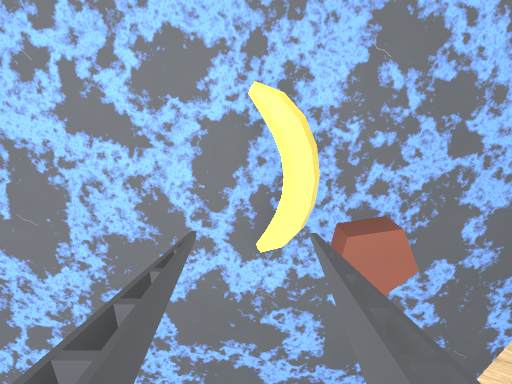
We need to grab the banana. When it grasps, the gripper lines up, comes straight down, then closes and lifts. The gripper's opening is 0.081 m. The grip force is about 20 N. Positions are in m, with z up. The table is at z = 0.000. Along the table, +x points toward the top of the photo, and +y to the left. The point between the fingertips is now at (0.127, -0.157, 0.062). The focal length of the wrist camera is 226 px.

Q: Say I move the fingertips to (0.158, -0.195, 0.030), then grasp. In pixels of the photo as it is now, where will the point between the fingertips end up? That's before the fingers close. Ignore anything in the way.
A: (301, 181)

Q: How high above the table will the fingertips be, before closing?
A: 0.030 m

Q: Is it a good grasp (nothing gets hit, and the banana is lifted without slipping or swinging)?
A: No.
